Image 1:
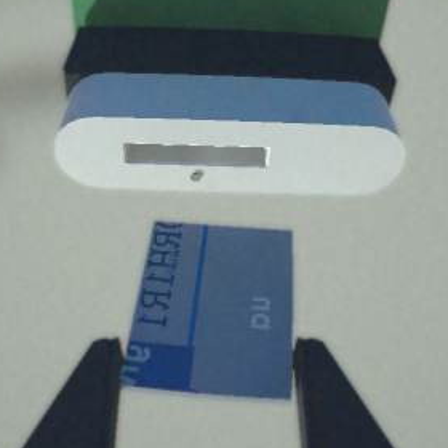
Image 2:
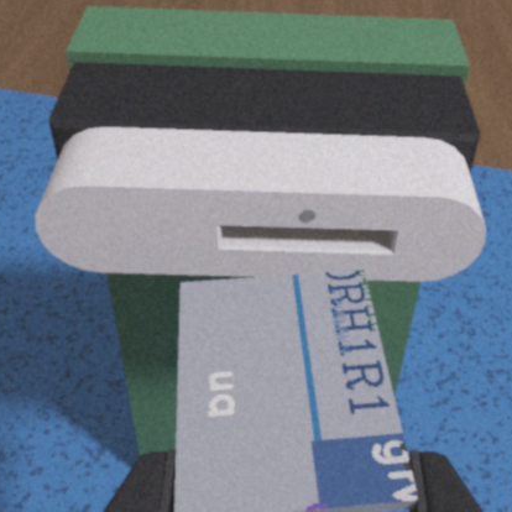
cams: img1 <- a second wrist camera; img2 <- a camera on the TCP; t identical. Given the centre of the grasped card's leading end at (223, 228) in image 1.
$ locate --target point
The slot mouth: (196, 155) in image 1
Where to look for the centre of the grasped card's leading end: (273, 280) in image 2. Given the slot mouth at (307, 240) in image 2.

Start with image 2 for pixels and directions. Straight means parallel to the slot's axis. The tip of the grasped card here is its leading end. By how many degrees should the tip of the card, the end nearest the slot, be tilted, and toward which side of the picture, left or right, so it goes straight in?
6° to the right
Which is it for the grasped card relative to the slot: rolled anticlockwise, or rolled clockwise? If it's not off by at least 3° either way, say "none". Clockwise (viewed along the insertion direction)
none
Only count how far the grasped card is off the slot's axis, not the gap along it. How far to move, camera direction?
5 mm away from the camera.
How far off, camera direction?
5 mm too close to the camera.
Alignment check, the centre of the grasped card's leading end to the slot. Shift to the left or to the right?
Right
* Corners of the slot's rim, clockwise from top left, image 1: (125, 144), (267, 149), (265, 166), (126, 161)
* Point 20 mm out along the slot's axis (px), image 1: (194, 237)
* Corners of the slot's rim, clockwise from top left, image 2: (220, 227), (395, 232), (391, 252), (220, 247)
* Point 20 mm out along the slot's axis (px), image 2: (309, 345)
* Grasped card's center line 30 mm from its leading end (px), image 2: (295, 496)
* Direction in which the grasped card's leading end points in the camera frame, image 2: [-0.10, -0.66, 0.75]
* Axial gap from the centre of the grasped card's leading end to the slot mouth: 13 mm
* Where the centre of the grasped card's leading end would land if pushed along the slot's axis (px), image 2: (274, 213)
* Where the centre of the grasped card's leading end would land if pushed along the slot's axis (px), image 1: (221, 176)
